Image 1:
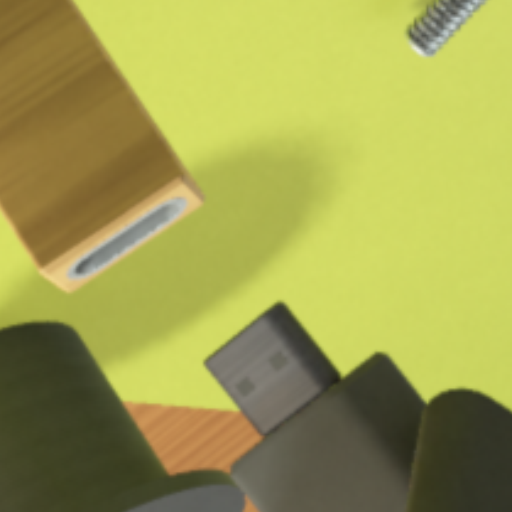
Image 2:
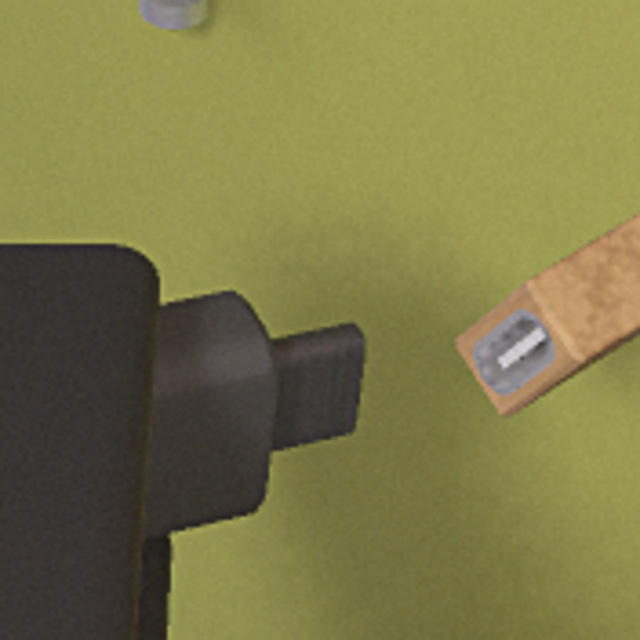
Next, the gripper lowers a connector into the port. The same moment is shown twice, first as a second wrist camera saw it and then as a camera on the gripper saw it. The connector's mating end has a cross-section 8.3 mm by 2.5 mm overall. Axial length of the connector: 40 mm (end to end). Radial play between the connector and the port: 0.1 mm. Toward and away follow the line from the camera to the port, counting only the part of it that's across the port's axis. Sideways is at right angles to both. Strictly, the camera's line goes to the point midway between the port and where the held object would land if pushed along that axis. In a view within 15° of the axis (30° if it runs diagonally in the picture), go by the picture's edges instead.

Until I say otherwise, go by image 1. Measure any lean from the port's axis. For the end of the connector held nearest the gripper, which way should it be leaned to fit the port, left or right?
left
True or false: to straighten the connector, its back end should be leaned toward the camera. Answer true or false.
true
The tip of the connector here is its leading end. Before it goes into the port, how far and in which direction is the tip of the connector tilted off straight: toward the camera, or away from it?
16.9° toward the camera
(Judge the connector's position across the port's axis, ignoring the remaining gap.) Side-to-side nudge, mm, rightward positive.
-3.0 mm
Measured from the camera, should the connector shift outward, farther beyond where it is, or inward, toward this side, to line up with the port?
Inward
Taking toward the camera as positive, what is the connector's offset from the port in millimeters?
-3.7 mm
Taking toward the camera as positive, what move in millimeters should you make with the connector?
3.7 mm
